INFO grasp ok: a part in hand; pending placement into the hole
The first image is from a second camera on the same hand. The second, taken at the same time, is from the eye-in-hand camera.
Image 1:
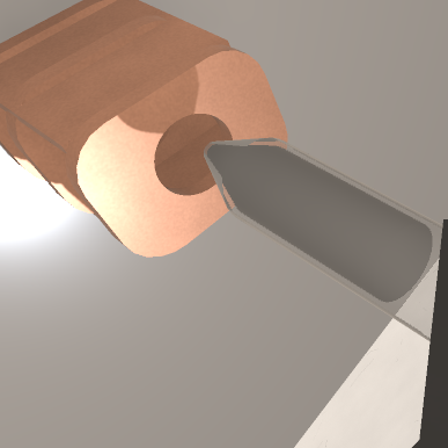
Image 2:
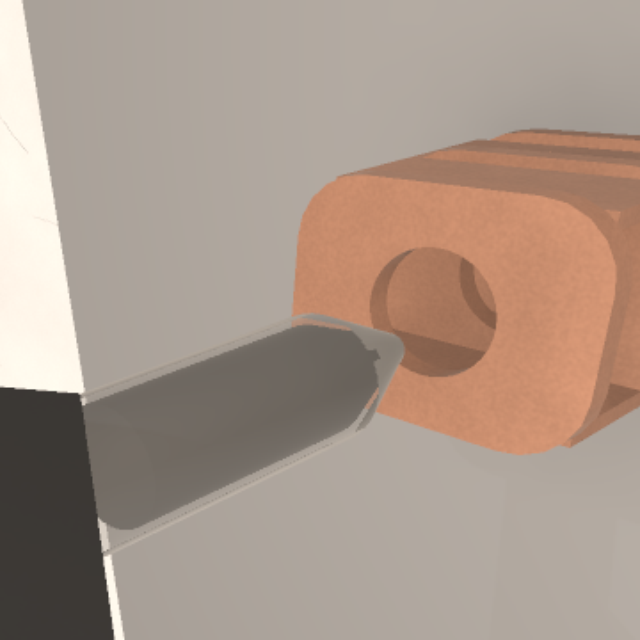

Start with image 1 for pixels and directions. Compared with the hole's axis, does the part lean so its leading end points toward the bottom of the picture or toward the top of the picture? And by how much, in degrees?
0 degrees
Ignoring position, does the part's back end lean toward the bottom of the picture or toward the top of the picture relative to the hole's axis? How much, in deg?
0 degrees
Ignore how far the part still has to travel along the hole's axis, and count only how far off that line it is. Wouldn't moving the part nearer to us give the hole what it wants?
No
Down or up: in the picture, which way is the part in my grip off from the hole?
up
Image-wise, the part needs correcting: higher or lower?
Lower
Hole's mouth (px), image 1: (195,155)
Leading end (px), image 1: (213,151)
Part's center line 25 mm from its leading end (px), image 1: (280,191)
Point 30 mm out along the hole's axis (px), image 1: (273,201)
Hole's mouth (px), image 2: (429,313)
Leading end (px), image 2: (389,348)
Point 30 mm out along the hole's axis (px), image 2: (314,359)
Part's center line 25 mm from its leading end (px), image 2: (291,389)
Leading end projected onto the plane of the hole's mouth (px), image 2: (419,336)
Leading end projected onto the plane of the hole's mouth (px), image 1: (192,139)
